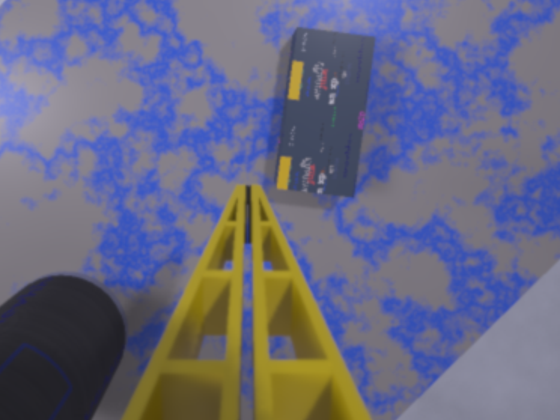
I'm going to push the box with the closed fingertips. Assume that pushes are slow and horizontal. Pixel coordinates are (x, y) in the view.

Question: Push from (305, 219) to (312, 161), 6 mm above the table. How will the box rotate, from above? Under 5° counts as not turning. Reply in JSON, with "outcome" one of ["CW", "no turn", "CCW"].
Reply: {"outcome": "no turn"}

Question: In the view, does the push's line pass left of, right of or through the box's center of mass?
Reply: Through it

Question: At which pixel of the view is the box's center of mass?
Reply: (321, 112)
